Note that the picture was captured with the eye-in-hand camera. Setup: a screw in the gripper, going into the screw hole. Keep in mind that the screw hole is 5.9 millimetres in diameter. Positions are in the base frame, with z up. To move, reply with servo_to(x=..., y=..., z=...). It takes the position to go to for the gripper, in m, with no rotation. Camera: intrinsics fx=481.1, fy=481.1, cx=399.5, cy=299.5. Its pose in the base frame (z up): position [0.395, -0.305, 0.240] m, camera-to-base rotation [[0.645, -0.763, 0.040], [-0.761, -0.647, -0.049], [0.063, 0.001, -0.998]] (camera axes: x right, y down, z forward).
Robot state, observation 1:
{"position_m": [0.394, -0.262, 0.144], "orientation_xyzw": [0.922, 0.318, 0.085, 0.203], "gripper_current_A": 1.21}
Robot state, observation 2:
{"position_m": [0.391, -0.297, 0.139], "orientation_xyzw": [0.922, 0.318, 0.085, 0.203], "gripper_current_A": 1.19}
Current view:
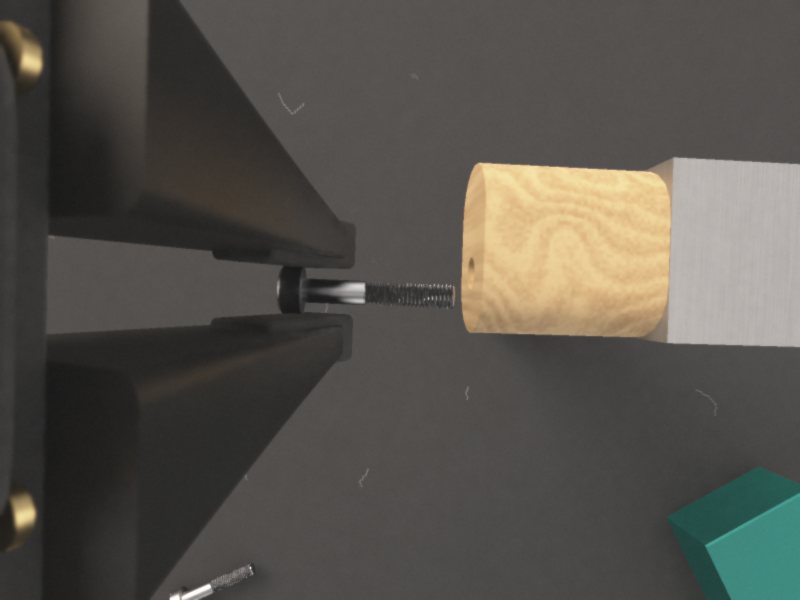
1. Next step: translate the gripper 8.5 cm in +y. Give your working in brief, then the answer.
Now at [0.391, -0.297, 0.139]
Move by [0.000, 0.085, 0.000]
x: 0.391 + 0.000 = 0.391
y: -0.297 + 0.085 = -0.212
z: 0.139 + 0.000 = 0.139
Answer: servo_to(x=0.391, y=-0.212, z=0.139)
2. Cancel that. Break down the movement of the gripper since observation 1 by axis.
[-0.003, -0.035, -0.005]
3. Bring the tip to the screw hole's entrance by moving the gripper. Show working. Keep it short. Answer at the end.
Now at [0.391, -0.297, 0.139]
Move by [0.005, 0.001, 0.008]
x: 0.391 + 0.005 = 0.396
y: -0.297 + 0.001 = -0.296
z: 0.139 + 0.008 = 0.147
Answer: servo_to(x=0.396, y=-0.296, z=0.147)
